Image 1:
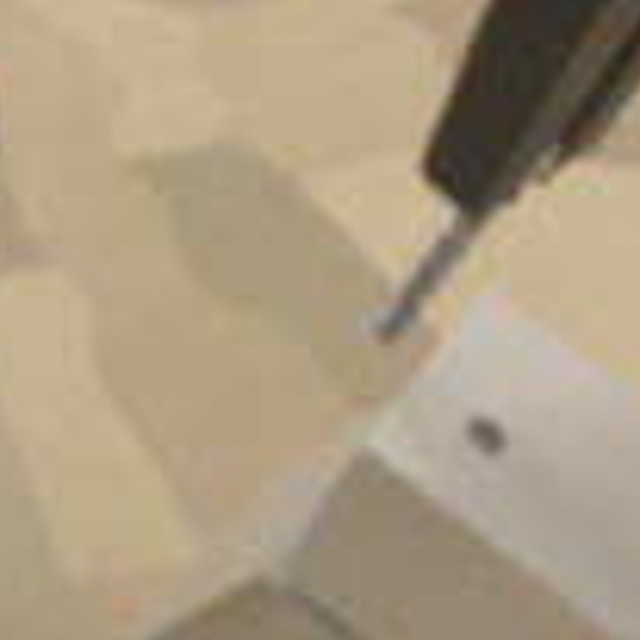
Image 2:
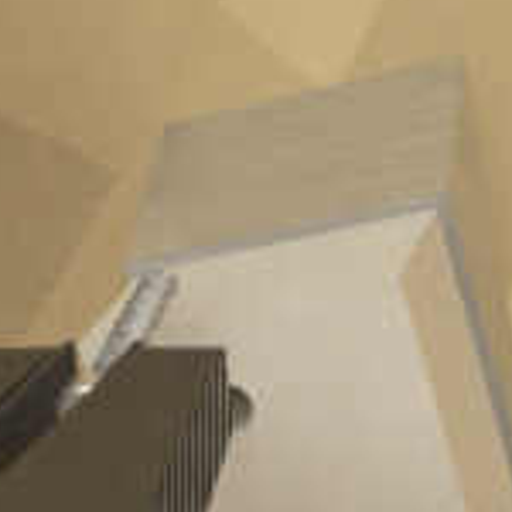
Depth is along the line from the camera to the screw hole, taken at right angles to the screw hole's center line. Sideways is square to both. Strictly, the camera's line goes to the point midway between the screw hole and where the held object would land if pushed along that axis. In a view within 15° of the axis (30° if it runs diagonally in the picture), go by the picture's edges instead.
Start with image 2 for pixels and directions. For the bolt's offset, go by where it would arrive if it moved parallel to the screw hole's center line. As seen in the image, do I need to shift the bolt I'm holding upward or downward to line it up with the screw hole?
downward

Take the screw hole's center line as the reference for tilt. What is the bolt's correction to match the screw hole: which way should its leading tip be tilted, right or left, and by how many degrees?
Right, 4 degrees

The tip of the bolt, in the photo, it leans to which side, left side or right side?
left

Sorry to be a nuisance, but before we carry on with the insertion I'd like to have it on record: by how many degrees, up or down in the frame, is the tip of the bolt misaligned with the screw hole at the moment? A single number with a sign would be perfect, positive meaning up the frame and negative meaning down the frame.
+4°

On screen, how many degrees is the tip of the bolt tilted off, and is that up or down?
4°, up

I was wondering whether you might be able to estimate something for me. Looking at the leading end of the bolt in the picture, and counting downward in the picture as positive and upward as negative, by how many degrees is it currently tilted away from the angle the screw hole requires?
-4°

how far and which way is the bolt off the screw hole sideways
4.0 mm left
